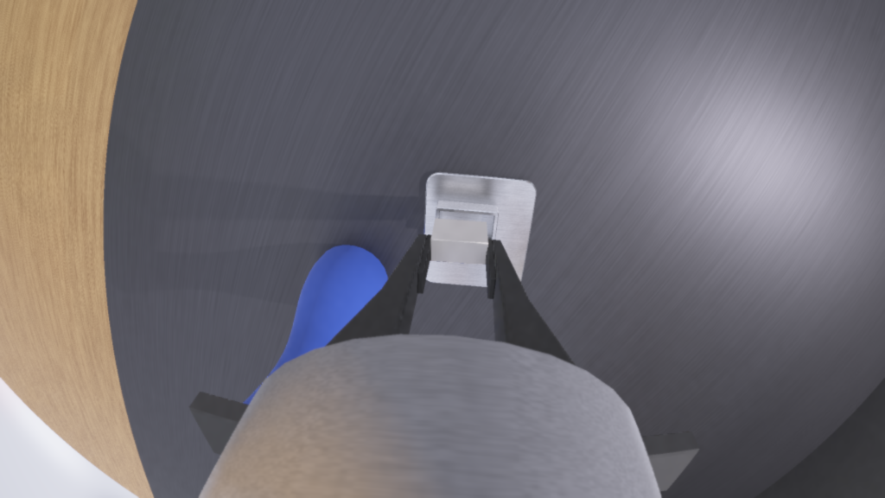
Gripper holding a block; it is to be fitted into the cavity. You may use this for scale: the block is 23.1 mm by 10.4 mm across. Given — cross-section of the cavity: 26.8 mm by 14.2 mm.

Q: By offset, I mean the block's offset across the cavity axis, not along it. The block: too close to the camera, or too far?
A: Too close

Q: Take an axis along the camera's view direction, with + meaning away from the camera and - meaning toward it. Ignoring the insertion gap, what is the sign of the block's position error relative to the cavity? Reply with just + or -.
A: -

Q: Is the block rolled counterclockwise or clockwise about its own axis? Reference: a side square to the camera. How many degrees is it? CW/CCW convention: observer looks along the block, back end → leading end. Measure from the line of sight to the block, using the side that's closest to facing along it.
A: clockwise, 0.6°

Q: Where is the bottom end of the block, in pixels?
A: (460, 230)

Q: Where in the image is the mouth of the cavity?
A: (465, 226)

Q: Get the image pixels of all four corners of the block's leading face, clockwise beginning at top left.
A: (435, 217), (486, 221), (484, 242), (434, 238)

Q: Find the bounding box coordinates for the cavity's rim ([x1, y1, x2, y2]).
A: [437, 210, 495, 242]

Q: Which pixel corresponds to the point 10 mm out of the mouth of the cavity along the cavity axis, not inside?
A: (465, 235)

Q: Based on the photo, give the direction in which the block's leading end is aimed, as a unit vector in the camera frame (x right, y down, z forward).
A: [0.07, -0.49, 0.87]

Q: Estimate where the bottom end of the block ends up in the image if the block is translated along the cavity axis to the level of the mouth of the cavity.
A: (460, 220)
